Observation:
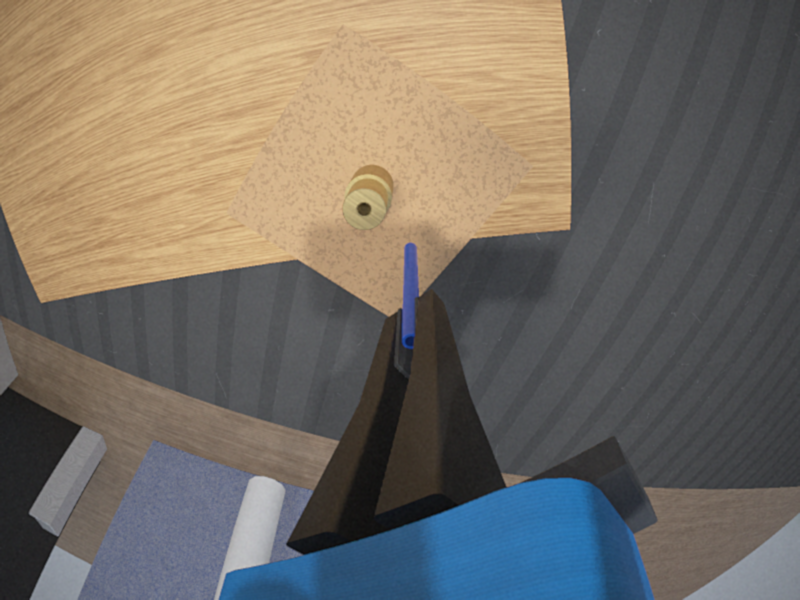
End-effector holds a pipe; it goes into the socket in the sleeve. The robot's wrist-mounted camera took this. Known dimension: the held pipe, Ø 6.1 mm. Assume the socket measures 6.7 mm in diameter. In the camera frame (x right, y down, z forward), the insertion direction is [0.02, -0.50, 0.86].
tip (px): [410, 248]
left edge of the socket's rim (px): [357, 209]
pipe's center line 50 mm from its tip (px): [411, 302]
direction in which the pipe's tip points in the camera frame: [0.02, -0.50, 0.86]
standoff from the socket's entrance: 7.2 mm
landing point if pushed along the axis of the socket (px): [410, 242]
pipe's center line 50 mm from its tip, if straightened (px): [411, 302]
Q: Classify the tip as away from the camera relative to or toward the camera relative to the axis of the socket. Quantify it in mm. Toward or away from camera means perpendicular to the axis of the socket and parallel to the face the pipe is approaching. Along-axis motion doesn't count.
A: away, 13.6 mm
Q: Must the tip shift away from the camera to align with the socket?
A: no
